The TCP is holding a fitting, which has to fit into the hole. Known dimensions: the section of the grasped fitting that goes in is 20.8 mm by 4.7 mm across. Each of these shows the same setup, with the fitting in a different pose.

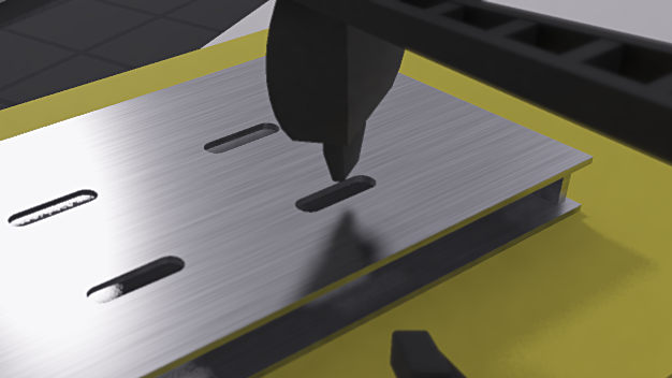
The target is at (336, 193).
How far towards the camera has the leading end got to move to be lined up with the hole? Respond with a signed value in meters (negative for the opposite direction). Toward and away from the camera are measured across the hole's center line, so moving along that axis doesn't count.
-0.0019

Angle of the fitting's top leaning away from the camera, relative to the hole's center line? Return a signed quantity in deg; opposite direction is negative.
+4

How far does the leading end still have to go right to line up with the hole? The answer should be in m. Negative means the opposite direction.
-0.0018

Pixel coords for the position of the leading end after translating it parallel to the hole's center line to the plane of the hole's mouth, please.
(343, 197)

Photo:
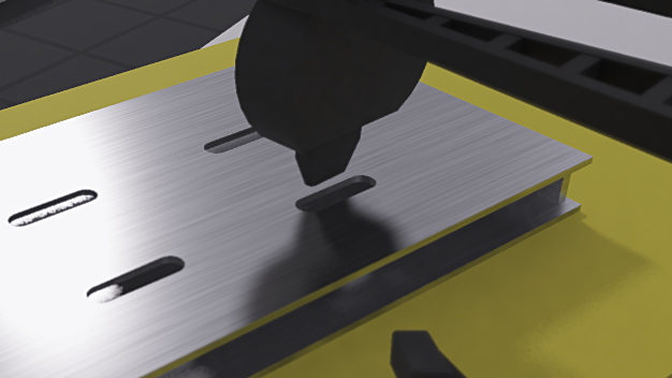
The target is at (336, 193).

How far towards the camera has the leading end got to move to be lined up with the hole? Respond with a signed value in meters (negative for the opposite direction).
+0.0029

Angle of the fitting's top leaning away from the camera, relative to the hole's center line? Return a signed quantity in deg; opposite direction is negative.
+3

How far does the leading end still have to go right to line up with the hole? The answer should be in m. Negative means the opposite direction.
+0.0028

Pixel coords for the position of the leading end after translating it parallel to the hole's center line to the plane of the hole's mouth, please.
(324, 186)

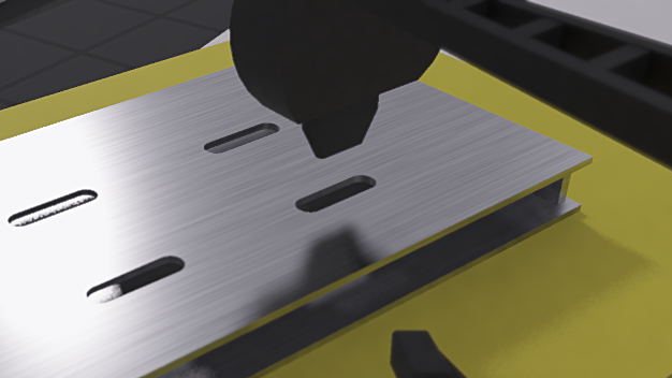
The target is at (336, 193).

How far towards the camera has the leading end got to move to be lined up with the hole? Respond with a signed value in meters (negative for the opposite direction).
0.0000

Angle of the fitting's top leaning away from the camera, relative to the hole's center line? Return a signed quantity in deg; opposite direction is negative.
0

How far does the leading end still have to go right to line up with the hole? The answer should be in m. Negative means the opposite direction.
0.0000

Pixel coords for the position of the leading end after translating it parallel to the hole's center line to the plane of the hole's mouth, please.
(336, 193)

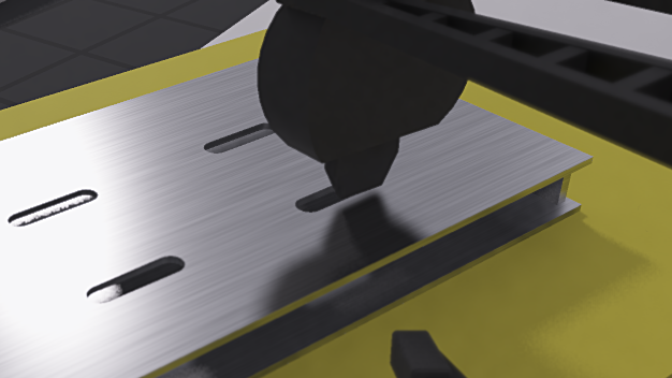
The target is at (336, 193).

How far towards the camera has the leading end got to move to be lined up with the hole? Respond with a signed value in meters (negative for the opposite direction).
-0.0010

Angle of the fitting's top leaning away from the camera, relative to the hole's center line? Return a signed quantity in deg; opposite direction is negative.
+3

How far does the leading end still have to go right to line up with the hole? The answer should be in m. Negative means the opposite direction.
-0.0053

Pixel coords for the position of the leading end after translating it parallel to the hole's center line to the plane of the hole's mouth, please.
(359, 196)

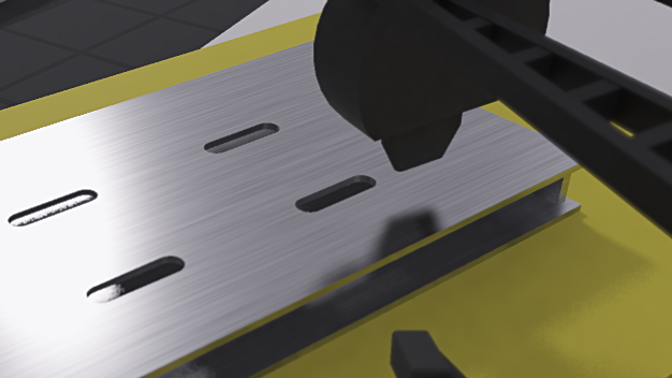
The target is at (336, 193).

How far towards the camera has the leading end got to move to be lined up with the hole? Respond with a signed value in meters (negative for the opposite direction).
+0.0041

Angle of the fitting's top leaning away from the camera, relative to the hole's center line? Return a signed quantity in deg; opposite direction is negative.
-3

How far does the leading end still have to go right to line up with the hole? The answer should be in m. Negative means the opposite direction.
-0.0180

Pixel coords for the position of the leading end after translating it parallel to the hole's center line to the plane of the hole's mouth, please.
(415, 189)

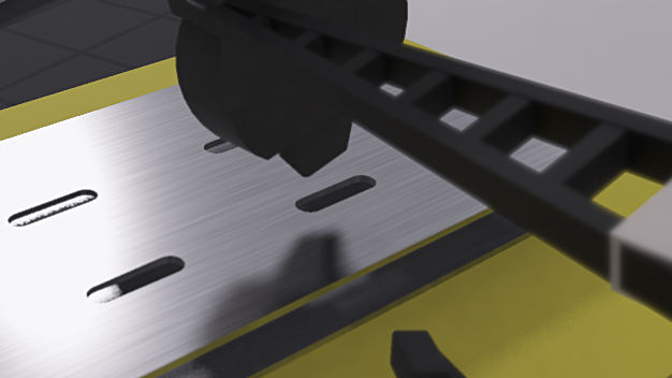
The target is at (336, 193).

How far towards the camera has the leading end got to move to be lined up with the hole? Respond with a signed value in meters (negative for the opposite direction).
-0.0030

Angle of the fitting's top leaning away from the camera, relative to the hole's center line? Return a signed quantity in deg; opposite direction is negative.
-7

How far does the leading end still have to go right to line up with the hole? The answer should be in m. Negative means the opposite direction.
+0.0031

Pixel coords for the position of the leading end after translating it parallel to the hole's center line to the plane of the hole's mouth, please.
(322, 199)

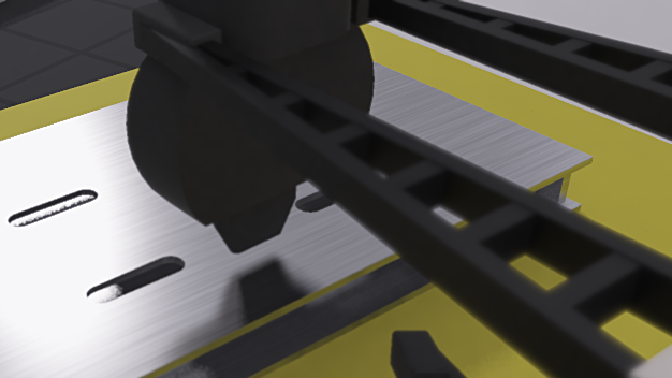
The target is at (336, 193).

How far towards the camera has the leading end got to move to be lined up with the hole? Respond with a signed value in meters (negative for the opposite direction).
-0.0262

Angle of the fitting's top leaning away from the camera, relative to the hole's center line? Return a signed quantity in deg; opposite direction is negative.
0

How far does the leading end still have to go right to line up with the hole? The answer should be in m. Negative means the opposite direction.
+0.0175

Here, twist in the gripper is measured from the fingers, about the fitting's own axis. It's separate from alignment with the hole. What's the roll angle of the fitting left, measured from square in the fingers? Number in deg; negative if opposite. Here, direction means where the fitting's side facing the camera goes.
-2

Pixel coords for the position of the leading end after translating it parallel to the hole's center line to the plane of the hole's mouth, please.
(255, 254)
